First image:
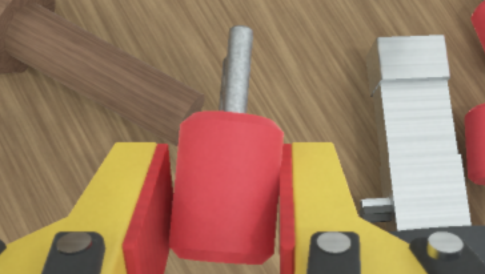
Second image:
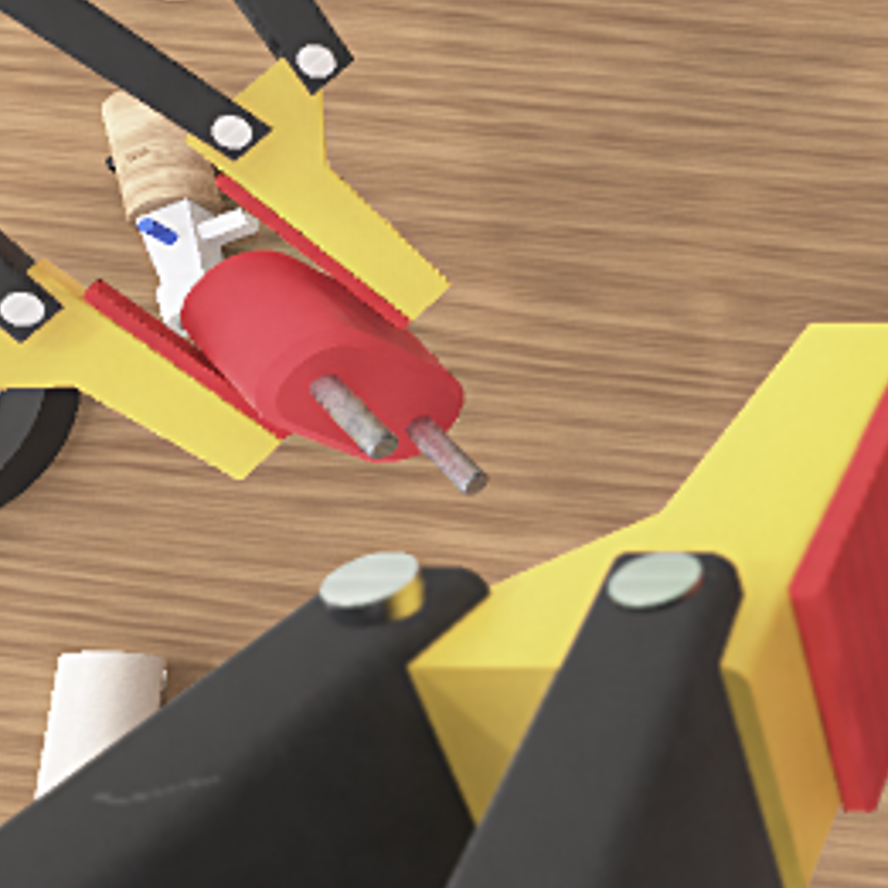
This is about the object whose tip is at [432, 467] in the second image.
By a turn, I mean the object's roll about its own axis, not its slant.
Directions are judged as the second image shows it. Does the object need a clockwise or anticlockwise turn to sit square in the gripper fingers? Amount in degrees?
8° clockwise

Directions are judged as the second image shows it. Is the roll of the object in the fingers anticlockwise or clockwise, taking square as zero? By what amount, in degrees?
8° anticlockwise

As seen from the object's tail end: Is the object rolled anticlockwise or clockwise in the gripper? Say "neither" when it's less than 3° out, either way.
Clockwise

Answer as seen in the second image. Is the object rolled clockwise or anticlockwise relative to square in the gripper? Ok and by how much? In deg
8° anticlockwise
